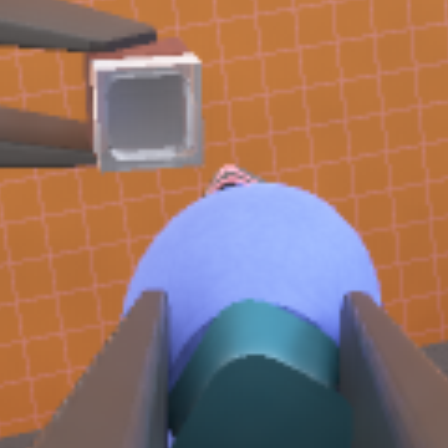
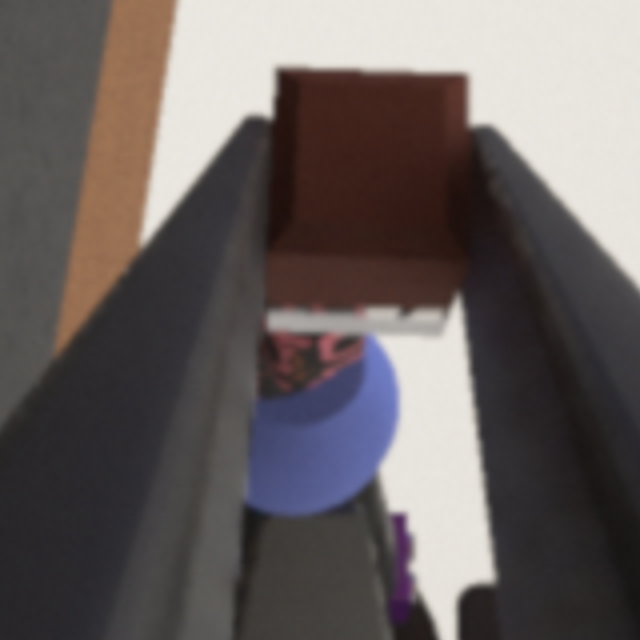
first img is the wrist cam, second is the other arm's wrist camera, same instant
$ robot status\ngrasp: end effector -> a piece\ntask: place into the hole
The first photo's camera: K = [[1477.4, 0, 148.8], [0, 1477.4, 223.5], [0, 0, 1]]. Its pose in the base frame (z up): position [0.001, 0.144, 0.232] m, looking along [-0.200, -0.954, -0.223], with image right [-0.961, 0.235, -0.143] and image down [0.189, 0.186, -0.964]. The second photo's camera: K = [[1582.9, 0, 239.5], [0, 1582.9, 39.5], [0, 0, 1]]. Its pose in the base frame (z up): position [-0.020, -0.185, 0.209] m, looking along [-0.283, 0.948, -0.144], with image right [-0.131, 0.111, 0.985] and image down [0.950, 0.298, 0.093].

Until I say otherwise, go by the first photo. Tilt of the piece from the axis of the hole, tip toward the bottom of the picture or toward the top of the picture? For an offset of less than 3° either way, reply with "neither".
neither

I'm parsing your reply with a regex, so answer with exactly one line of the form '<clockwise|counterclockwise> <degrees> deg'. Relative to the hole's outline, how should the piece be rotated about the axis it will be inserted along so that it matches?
counterclockwise 31.1 deg

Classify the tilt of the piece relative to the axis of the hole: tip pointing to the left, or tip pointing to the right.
right

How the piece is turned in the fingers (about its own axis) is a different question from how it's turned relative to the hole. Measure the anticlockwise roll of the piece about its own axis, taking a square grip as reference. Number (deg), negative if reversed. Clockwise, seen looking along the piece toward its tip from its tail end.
-28.7

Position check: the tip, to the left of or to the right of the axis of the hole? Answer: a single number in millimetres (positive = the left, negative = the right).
-6.0

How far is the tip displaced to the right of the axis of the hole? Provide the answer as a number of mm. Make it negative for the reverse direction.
6.0

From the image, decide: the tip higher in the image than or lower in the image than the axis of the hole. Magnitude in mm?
lower, 3.7 mm
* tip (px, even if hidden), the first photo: (243, 219)
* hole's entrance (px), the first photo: (150, 118)
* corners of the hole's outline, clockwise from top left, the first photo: (106, 79), (190, 73), (193, 156), (110, 162)
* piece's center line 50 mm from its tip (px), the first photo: (253, 394)
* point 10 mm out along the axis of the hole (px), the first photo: (159, 134)
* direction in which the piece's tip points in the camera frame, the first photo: [0.04, -0.28, 0.96]
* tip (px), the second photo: (306, 300)
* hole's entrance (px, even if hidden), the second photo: (356, 250)
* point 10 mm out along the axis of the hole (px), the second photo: (352, 282)
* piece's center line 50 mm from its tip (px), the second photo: (298, 454)
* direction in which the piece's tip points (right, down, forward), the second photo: [-0.01, -0.55, -0.83]
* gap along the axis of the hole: 38.7 mm
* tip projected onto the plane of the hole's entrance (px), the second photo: (312, 183)
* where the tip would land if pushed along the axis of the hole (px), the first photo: (193, 143)
